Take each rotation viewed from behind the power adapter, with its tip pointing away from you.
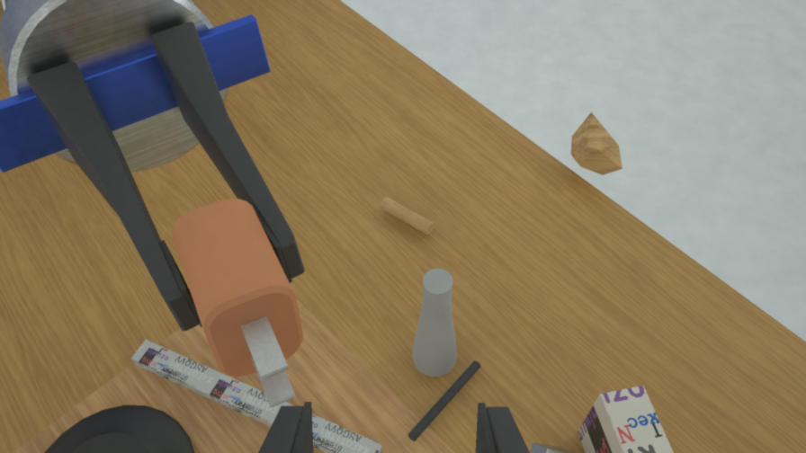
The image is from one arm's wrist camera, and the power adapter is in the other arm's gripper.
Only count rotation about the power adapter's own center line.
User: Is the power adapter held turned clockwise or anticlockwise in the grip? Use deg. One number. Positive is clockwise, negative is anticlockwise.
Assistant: -4
